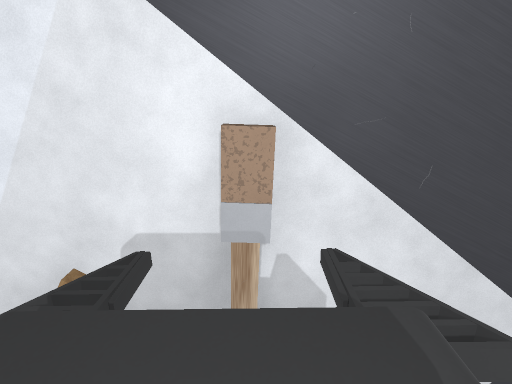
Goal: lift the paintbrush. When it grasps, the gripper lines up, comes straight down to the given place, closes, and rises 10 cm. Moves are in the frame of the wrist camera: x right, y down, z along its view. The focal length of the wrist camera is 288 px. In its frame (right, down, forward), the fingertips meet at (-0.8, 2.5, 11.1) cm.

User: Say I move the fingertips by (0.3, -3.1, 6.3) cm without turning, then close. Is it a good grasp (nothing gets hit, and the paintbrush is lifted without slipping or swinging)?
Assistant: Yes.

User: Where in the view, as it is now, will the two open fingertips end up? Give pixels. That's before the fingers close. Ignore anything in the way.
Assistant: (194, 182) and (302, 180)
